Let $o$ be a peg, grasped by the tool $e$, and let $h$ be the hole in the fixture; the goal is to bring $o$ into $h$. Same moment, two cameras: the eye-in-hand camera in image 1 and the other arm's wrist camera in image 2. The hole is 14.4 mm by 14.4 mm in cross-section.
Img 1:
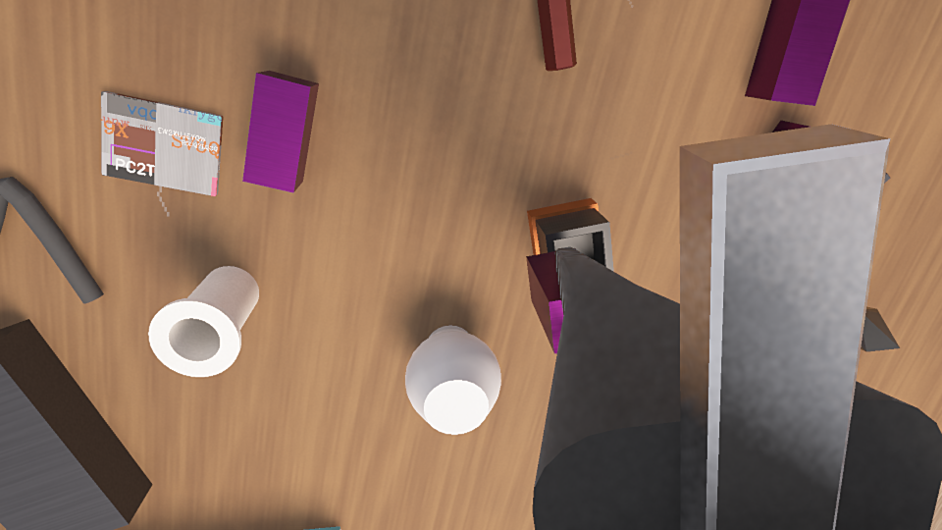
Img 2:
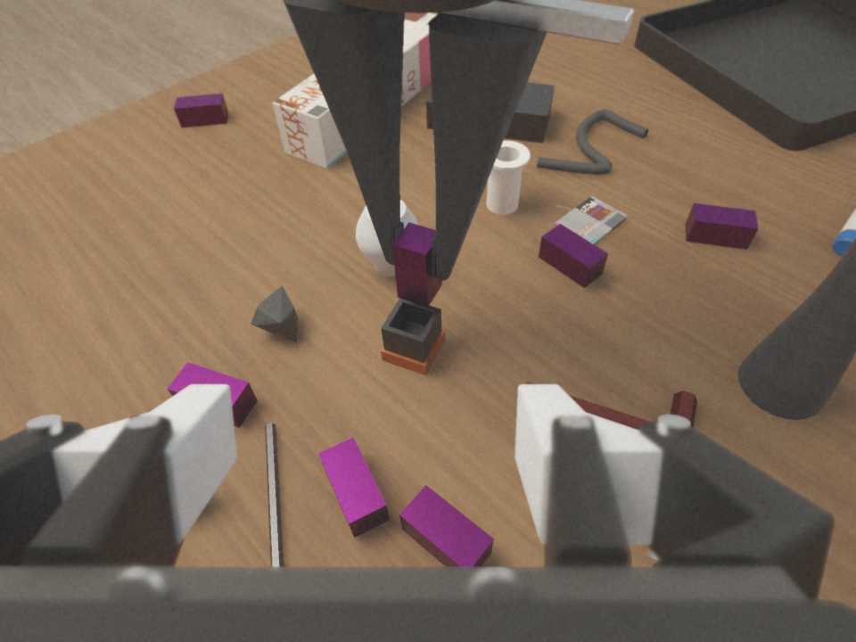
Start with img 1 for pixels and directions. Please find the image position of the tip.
[552, 274]
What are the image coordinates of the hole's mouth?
[580, 258]
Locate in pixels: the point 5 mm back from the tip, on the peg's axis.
[556, 281]
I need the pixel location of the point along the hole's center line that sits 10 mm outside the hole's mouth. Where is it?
[590, 271]
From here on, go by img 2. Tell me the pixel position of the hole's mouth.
[411, 318]
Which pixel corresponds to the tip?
[420, 291]
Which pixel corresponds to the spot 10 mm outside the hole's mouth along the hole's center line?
[410, 302]
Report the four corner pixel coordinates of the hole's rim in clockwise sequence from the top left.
[403, 301], [434, 311], [420, 336], [388, 325]
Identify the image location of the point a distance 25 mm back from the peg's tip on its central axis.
[417, 247]
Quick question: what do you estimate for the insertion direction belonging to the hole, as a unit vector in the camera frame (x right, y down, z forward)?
[0.03, 0.63, 0.78]
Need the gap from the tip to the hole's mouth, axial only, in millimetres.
7 mm
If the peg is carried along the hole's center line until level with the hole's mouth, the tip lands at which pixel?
[420, 301]
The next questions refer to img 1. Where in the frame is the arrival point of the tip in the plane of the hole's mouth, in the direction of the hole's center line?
[547, 266]
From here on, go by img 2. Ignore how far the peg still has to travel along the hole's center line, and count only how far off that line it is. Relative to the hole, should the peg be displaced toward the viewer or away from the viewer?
Toward the viewer
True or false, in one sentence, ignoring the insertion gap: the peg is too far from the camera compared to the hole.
True, it is too far from the camera.
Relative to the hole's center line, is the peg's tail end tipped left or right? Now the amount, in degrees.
0°
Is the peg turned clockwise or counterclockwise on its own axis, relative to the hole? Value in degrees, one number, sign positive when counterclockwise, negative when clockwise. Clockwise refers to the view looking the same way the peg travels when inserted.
-2
